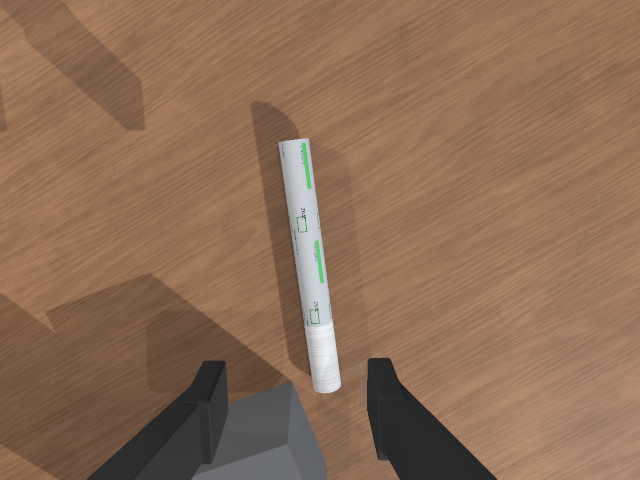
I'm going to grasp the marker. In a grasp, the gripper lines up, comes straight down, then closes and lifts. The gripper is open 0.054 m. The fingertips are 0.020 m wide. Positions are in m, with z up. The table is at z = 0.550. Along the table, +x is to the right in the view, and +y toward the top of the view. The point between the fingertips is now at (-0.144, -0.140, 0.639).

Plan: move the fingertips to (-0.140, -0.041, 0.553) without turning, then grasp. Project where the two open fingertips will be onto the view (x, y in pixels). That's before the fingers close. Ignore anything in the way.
(258, 133) and (359, 132)

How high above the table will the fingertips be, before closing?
0.003 m

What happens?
It's held firmly, and lifts cleanly.
